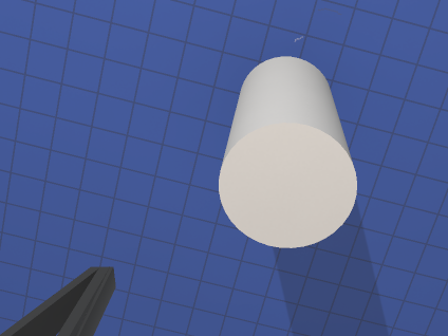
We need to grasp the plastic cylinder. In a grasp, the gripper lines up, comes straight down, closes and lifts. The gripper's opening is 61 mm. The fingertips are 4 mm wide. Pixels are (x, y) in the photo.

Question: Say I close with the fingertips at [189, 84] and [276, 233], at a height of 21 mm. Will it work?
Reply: No
